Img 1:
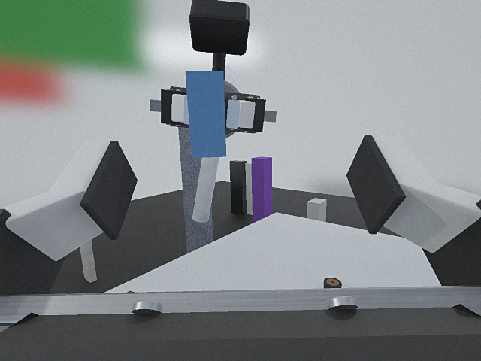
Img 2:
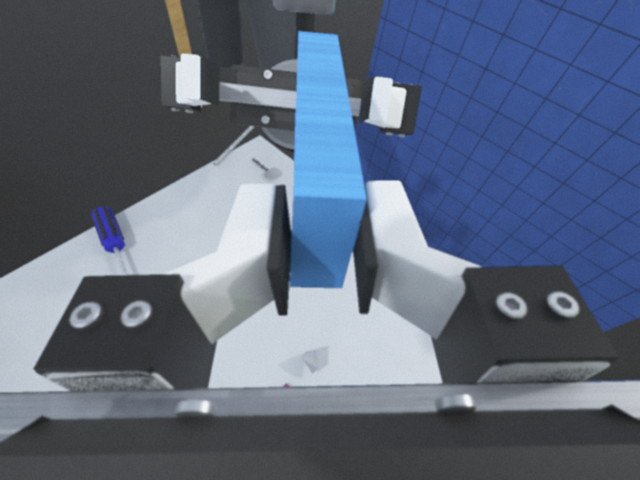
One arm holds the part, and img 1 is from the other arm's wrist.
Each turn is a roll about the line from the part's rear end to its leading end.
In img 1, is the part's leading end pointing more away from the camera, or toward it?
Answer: toward
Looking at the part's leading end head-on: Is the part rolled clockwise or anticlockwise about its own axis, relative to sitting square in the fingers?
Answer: anticlockwise
